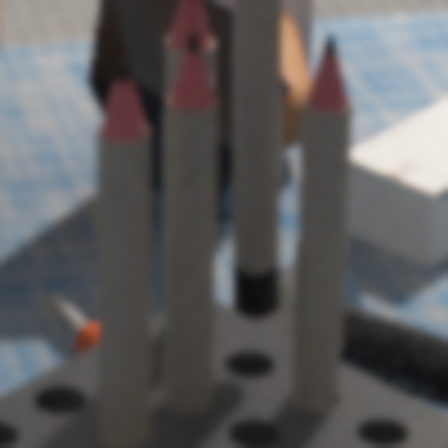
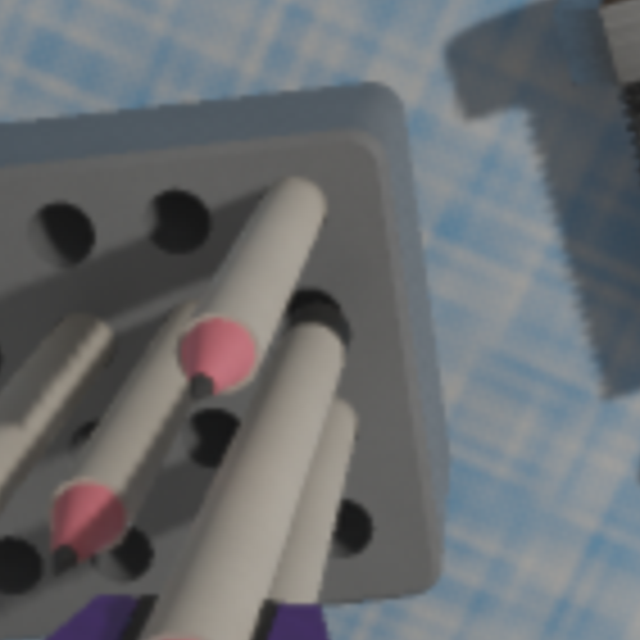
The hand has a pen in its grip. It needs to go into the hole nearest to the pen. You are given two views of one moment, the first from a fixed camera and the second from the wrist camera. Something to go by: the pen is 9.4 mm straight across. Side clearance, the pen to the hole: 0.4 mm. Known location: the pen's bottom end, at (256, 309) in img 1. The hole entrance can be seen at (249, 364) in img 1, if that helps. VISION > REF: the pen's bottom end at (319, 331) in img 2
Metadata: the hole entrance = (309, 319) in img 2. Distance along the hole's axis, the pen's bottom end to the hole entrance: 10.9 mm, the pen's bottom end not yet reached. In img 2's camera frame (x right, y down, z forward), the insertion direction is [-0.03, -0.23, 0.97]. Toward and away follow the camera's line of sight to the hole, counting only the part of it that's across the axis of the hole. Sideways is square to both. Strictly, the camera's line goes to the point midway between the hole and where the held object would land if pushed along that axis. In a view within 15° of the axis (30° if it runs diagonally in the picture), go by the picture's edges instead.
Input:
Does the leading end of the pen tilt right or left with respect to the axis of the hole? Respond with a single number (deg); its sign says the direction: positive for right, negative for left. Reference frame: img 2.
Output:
+1
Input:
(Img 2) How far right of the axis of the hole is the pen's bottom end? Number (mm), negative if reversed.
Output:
+2.0
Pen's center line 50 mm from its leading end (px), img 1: (257, 81)
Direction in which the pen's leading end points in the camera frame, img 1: [-0.05, 0.87, 0.49]
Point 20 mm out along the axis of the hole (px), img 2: (292, 363)
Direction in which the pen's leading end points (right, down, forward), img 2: [-0.02, -0.22, 0.98]
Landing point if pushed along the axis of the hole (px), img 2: (327, 308)
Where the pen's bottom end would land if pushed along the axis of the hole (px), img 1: (254, 356)
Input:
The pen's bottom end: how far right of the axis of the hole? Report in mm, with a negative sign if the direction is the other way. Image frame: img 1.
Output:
+1.0
